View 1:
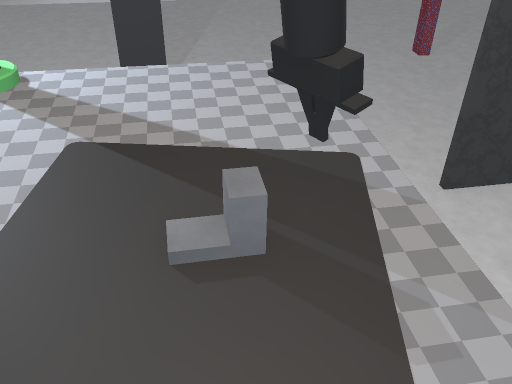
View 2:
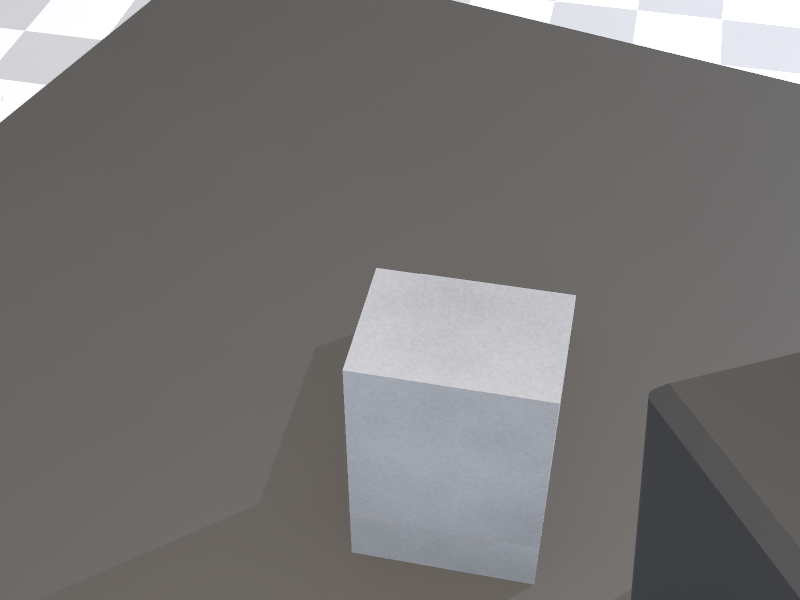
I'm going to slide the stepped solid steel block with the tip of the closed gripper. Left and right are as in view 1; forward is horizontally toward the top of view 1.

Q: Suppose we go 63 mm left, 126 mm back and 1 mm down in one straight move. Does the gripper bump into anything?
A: Yes
